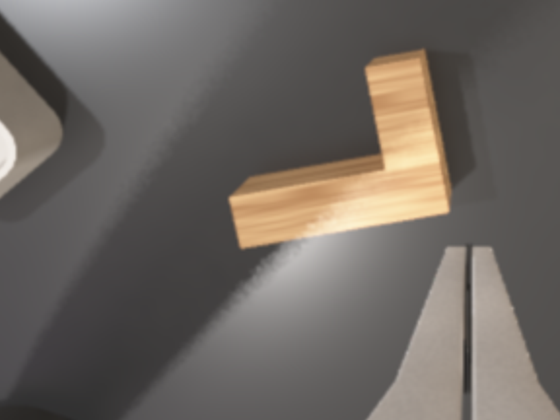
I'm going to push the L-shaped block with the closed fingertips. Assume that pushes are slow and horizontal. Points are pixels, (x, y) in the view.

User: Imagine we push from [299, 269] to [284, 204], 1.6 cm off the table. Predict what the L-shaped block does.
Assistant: It slides, and turns clockwise by about 15° (seen from above).
